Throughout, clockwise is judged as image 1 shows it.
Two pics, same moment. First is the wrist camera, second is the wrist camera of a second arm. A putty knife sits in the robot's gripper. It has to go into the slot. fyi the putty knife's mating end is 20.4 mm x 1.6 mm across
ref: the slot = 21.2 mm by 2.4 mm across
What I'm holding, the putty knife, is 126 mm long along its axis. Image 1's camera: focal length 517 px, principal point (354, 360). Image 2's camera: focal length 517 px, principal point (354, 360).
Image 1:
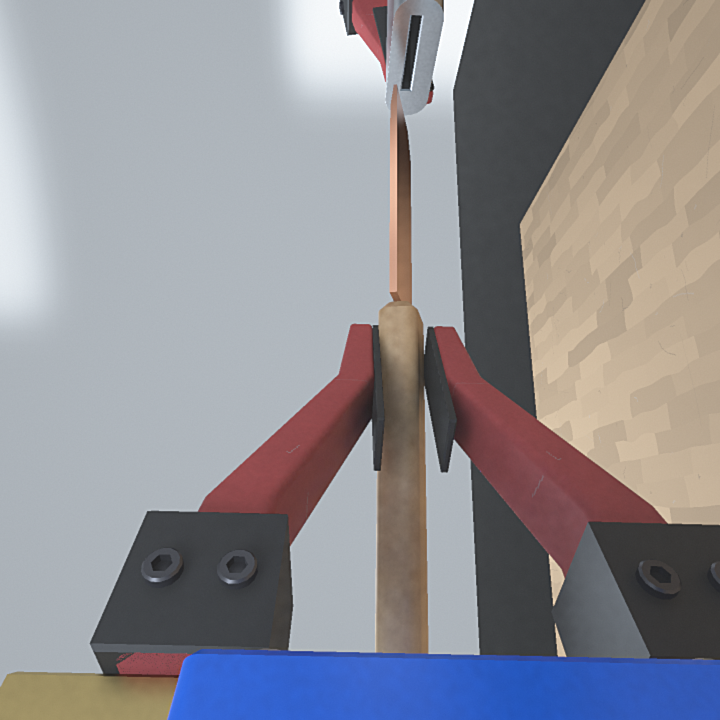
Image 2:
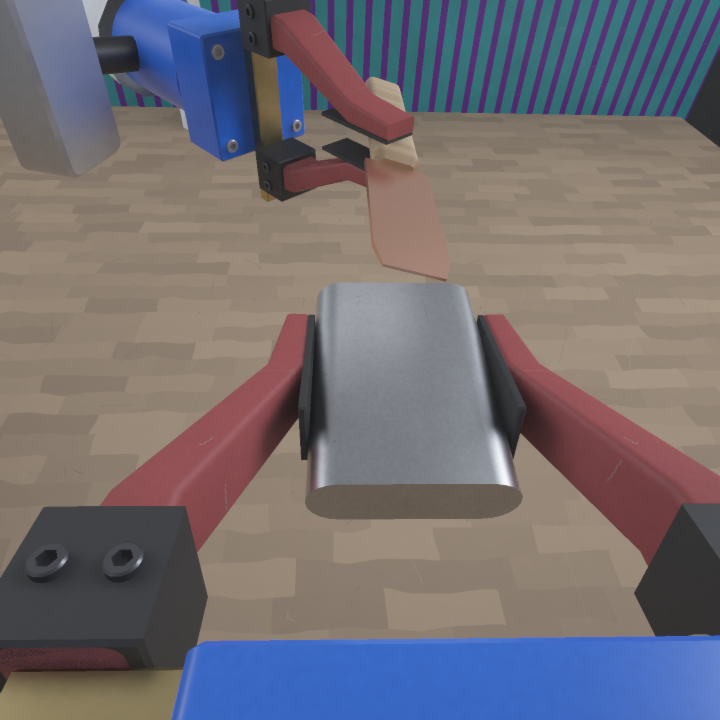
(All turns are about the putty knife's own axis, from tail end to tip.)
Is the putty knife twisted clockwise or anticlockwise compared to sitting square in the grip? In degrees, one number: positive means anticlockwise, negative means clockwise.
16
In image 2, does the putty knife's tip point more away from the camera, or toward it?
toward
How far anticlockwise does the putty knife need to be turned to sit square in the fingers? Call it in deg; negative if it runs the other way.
-16
